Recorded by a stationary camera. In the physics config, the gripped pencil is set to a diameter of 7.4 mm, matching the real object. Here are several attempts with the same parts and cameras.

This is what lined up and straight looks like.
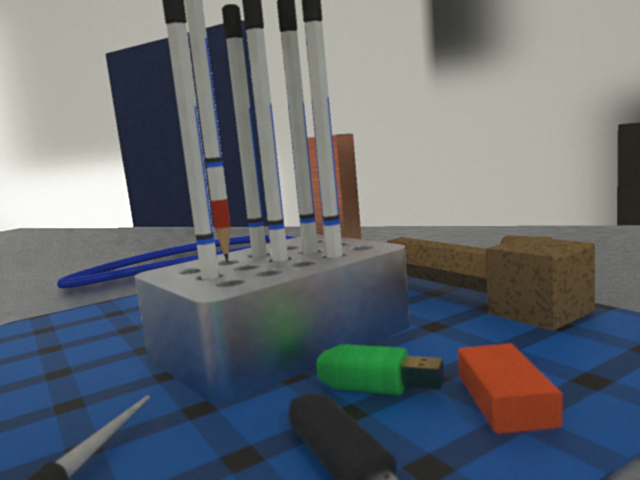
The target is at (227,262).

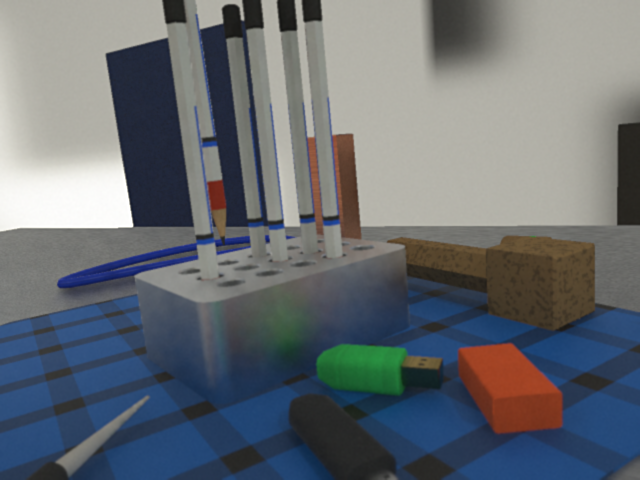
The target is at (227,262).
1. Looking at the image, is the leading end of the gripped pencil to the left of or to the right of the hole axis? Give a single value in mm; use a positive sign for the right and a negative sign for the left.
-0.5
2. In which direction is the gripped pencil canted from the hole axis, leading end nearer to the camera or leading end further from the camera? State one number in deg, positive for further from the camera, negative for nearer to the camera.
-1
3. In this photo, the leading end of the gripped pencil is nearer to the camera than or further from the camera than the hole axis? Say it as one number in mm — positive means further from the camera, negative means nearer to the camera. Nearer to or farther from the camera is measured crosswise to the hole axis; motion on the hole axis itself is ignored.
-3.8
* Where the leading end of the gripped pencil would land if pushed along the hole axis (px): (226,264)
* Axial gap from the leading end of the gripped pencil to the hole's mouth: 8.2 mm

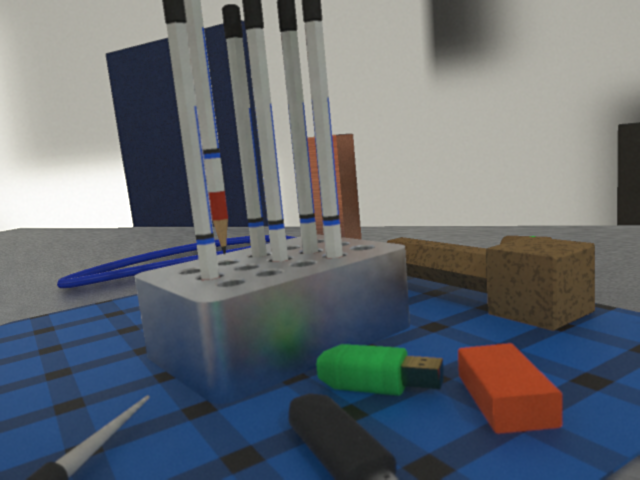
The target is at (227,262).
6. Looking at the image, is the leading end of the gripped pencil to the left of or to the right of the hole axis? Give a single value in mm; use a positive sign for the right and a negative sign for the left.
-0.6
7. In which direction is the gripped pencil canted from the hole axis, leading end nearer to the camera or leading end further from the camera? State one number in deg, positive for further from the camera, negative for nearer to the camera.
0
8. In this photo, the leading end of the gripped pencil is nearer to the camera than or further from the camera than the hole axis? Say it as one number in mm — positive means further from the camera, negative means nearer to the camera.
-1.1
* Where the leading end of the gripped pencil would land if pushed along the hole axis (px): (225,263)
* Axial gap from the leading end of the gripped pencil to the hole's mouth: 3.7 mm

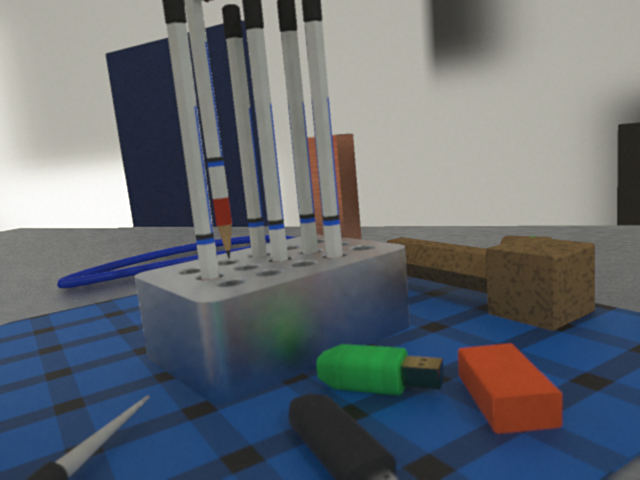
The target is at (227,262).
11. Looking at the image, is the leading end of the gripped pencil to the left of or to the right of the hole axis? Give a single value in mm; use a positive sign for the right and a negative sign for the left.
1.0
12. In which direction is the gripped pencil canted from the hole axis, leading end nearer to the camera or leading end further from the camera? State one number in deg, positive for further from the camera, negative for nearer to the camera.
0
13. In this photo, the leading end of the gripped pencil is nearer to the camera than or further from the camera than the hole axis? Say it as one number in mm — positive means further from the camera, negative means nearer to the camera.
7.1
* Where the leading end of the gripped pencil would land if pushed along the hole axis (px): (229,258)
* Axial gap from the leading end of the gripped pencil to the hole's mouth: 0.2 mm

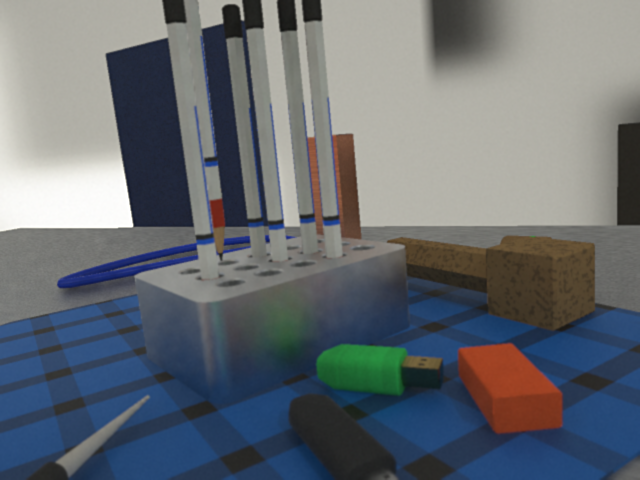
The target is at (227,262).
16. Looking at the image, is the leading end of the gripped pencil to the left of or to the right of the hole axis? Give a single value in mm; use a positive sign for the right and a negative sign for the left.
-2.3
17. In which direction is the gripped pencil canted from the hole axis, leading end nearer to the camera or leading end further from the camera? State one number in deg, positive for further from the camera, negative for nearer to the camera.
2
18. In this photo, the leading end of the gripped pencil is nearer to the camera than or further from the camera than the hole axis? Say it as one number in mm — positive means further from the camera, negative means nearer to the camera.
1.4
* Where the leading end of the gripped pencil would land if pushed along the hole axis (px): (221,262)
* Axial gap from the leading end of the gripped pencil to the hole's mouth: 0.6 mm
